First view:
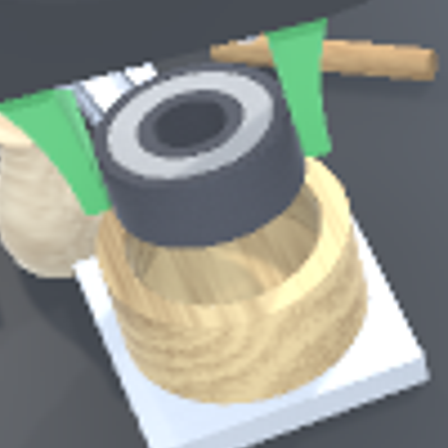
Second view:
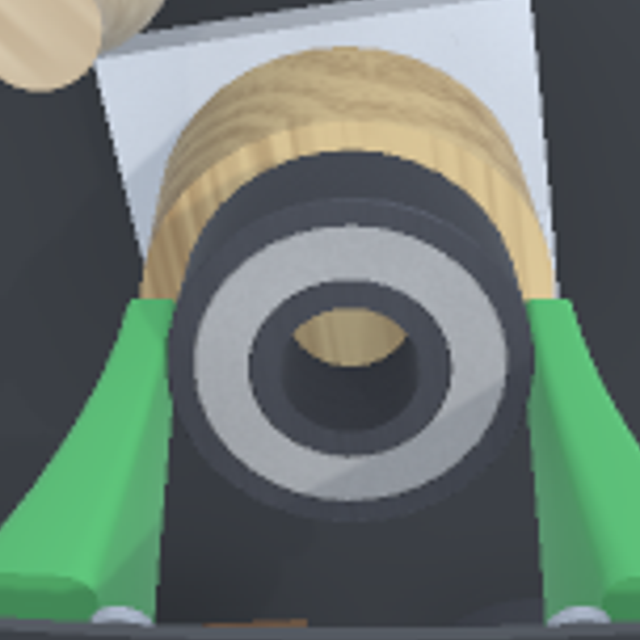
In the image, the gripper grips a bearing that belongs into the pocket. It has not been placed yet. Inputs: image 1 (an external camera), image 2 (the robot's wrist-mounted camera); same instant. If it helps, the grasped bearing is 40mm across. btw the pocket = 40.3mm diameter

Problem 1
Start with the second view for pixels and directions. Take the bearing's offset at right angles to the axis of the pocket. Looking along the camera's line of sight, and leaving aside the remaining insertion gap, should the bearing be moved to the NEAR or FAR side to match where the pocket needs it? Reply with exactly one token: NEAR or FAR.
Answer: FAR

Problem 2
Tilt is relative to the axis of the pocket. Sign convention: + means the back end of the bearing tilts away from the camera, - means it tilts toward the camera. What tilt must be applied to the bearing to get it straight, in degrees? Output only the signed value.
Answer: +7

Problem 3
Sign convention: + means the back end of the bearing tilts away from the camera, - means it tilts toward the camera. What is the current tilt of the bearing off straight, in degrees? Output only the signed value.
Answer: -7

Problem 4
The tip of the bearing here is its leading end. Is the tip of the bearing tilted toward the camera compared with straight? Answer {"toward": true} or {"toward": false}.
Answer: {"toward": false}
